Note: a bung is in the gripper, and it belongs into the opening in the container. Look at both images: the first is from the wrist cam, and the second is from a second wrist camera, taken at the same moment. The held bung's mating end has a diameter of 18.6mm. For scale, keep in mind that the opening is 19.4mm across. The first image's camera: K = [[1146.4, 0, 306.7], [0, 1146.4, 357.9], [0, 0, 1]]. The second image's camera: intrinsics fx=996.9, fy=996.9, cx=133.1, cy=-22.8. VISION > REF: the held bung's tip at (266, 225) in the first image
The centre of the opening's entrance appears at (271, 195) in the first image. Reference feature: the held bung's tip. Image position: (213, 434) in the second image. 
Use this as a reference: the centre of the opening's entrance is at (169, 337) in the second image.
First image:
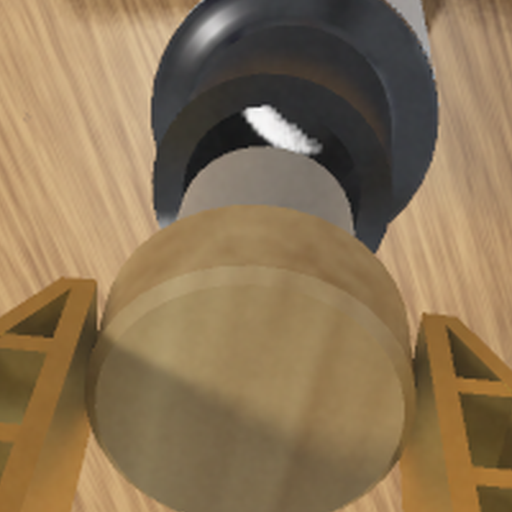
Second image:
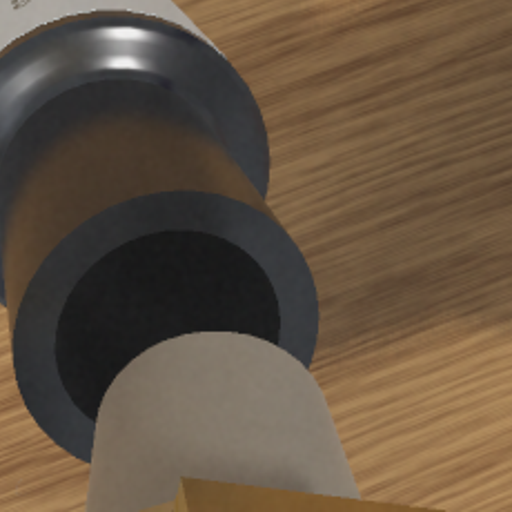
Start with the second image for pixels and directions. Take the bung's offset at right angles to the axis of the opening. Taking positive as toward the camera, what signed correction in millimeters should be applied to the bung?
+1 mm
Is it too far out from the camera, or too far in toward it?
Too far out from the camera, 1 mm.
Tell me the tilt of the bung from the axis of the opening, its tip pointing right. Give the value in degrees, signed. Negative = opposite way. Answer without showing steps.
10
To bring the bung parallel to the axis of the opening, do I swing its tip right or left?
Left
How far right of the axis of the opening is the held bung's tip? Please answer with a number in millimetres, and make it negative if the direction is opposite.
0
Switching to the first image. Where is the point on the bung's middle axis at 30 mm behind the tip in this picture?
(250, 413)
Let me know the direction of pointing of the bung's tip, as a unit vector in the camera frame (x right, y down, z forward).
[0.01, -0.58, 0.81]
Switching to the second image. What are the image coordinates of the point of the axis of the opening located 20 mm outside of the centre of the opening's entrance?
(235, 507)
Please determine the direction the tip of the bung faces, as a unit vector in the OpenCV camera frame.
[0.00, -0.25, 0.97]
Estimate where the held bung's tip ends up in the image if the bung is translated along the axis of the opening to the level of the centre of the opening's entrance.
(176, 342)
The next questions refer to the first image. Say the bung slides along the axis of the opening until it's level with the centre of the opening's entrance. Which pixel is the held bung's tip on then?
(276, 189)
